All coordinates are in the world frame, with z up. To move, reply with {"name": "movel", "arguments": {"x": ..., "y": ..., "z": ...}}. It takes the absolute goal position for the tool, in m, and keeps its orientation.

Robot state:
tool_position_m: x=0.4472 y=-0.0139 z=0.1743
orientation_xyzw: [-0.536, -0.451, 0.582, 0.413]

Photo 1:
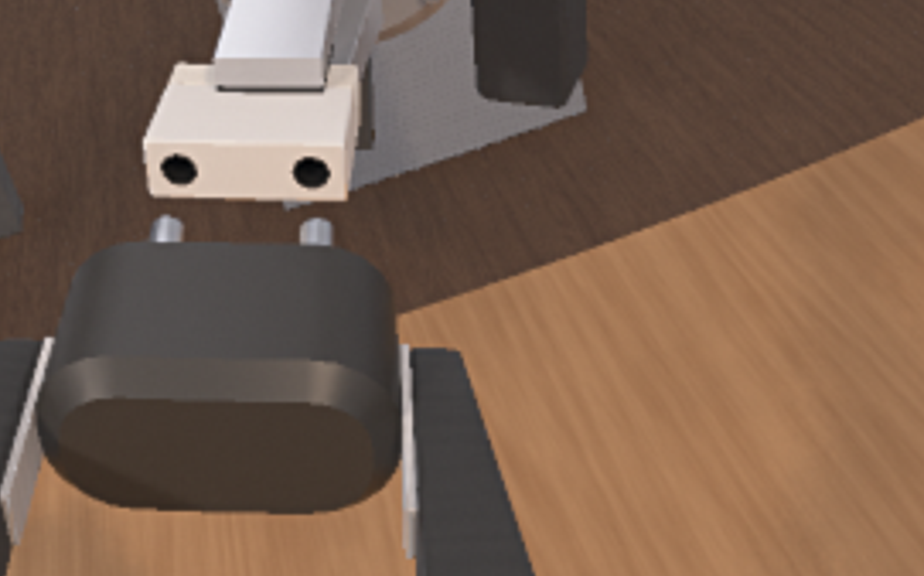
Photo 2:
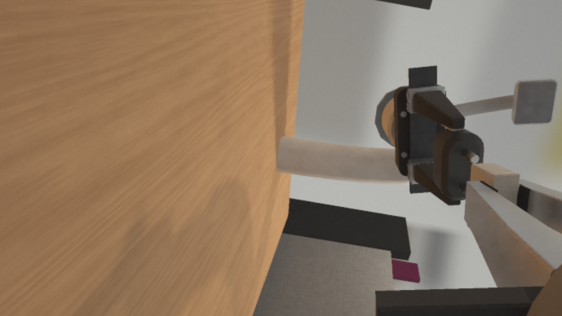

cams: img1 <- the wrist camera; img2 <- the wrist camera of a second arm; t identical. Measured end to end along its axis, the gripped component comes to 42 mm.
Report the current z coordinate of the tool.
0.1743

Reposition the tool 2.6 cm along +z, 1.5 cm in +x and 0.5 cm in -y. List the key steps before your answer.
Now at x=0.4472 y=-0.0139 z=0.1743
Move by x=0.0150 y=-0.0050 z=0.0260
x: 0.4472 + 0.0150 = 0.4622
y: -0.0139 - 0.0050 = -0.0189
z: 0.1743 + 0.0260 = 0.2003
=> {"name": "movel", "arguments": {"x": 0.4622, "y": -0.0189, "z": 0.2003}}
